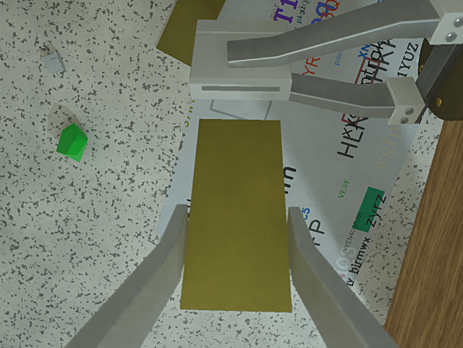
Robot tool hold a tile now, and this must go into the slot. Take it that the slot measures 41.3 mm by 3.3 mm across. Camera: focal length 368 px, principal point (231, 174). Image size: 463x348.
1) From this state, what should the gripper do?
It's lined up and straight, so push it straight in.
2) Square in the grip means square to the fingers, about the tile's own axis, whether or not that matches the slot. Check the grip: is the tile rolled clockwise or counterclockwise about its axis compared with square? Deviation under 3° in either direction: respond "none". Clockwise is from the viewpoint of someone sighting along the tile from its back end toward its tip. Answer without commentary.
none
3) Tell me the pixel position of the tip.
(239, 120)
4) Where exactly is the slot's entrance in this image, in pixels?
(240, 89)
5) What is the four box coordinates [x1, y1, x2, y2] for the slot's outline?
[201, 86, 279, 92]
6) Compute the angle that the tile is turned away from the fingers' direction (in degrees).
29°
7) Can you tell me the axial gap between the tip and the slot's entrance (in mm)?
22.1 mm
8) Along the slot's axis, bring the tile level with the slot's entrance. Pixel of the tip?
(240, 89)
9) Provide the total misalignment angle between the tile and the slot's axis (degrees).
0°
